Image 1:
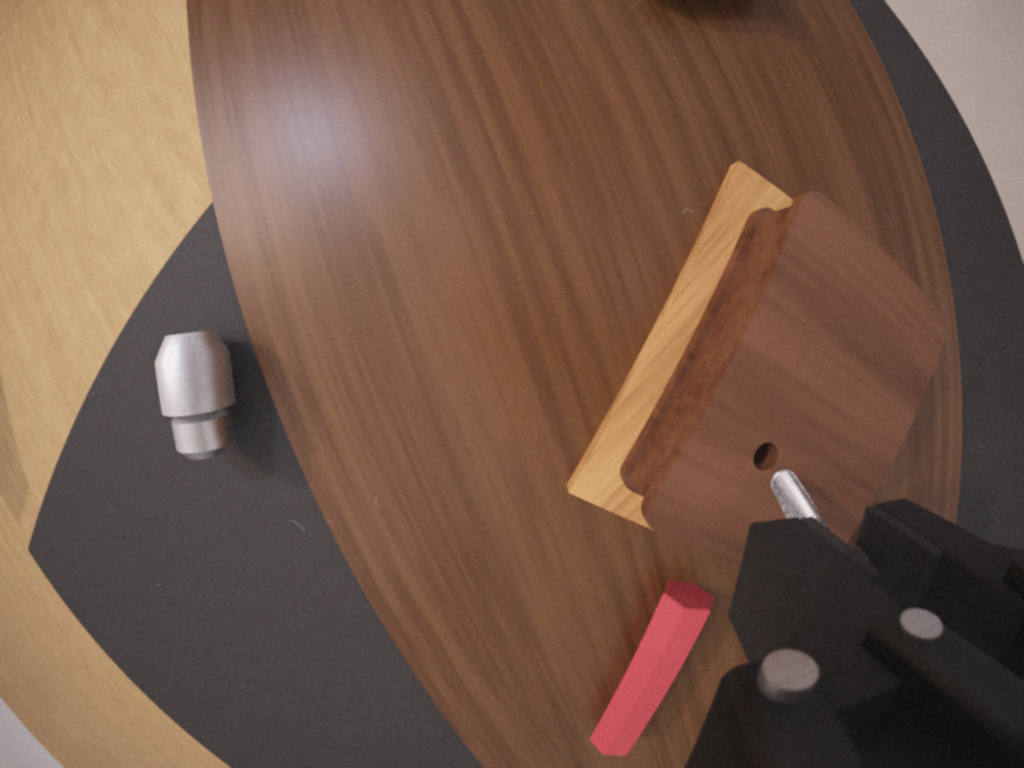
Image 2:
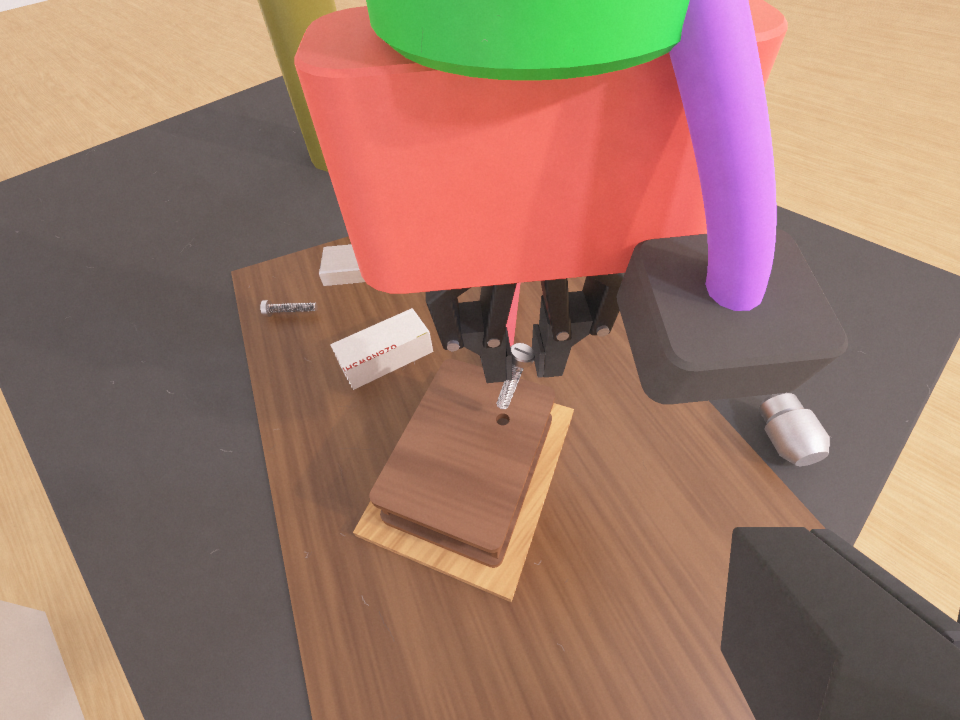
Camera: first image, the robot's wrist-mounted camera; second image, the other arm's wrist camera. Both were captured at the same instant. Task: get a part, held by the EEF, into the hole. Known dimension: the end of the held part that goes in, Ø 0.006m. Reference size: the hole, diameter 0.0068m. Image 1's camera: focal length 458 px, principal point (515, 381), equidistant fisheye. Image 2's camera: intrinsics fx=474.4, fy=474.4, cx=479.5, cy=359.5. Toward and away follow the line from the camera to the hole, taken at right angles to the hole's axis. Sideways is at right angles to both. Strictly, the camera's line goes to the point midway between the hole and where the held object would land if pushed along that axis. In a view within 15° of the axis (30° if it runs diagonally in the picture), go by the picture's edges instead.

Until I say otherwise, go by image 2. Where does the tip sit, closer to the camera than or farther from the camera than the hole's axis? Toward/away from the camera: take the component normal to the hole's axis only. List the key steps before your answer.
Image 2: tip at (502, 404), hole at (502, 419)
Image 1: tip at (783, 481), hole at (765, 456)
Let g be the gap along the axis, d the offset away from image 2's camera, and s the offset to the right in image 2
s ≈ -0.1 mm
In image 2 it looks 6.9 mm out along the axis: 0.51 g + 0.86 d = 6.9
In image 1 it looks 2.4 mm across the axis (down is positive): 0.92 d + 0.4 s = 2.4
Solving: g = 9.1 mm, d = 2.7 mm
=> Farther

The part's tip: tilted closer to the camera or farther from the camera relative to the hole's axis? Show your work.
Tip at (502, 404)
30 mm back along its center line: (518, 362)
If it were straight, that would be at (501, 366)
The difference has a component of 6.2 px farther from the camera
At about 1.84 px/mm, that's 6.2 / 1.84 = 3.4 mm
Its rear end leans asin(3.4 / 30) = 7° that way, so its tip points closer to the camera
=> Closer

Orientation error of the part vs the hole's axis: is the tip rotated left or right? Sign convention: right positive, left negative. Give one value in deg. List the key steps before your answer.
Tip at (502, 404)
30 mm back along its center line: (518, 362)
If it were straight, that would be at (501, 366)
The difference has a component of 17.2 px right
At about 2.33 px/mm, that's 17.2 / 2.33 = 7.4 mm
Its rear end leans asin(7.4 / 30) = 14° that way, so its tip points left
=> -14

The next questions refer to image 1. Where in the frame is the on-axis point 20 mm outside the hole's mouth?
(814, 489)

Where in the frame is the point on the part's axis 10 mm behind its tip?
(796, 504)

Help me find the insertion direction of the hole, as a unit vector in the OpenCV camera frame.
[0.00, -0.17, 0.99]

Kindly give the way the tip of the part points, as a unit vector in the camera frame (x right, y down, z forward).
[0.26, -0.25, 0.93]

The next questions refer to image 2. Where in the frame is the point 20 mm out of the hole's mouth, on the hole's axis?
(502, 396)

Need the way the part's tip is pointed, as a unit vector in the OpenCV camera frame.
[-0.21, 0.68, 0.70]

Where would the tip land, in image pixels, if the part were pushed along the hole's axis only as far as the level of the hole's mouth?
(502, 414)

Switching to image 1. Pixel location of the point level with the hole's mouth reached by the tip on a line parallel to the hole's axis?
(763, 467)

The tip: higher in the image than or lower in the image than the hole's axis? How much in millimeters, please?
Lower, 2.4 mm

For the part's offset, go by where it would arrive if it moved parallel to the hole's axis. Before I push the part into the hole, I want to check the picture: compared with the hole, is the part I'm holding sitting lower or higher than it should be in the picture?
lower
